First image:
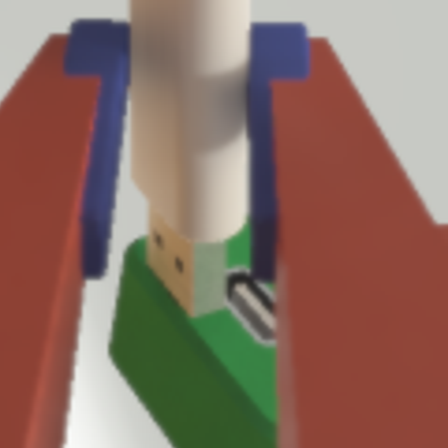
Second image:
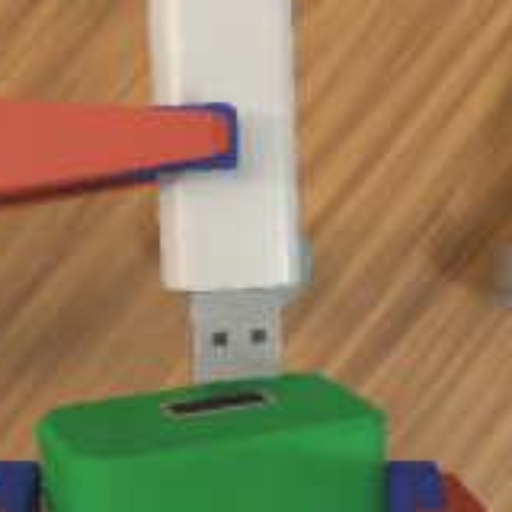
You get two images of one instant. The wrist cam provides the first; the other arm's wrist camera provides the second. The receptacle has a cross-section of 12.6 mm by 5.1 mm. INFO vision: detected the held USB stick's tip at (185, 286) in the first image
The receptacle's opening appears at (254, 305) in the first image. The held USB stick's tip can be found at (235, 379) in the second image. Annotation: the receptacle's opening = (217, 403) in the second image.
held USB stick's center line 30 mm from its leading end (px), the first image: (186, 64)
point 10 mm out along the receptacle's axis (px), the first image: (269, 236)
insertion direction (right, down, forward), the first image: [-0.16, 0.87, 0.46]
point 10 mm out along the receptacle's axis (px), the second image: (213, 325)
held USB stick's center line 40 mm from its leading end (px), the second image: (222, 62)
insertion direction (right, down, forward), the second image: [0.05, 0.93, 0.37]
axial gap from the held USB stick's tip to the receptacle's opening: 0.7 mm
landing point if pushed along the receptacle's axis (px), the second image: (235, 384)
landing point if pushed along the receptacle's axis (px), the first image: (184, 291)

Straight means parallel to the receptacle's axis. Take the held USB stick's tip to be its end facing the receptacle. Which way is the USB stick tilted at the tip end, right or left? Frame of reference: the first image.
Right

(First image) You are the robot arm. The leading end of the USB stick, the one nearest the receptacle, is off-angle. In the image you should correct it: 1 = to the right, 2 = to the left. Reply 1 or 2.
2

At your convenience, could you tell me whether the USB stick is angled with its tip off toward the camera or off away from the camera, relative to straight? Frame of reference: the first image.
Away

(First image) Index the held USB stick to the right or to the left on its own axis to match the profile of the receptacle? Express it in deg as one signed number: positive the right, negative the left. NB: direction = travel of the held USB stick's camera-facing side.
3

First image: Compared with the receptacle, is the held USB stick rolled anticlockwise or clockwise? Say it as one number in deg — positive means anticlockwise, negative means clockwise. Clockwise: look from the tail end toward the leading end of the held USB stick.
-3

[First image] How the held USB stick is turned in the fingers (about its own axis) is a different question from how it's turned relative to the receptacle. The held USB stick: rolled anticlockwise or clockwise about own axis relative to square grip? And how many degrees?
anticlockwise, 28°
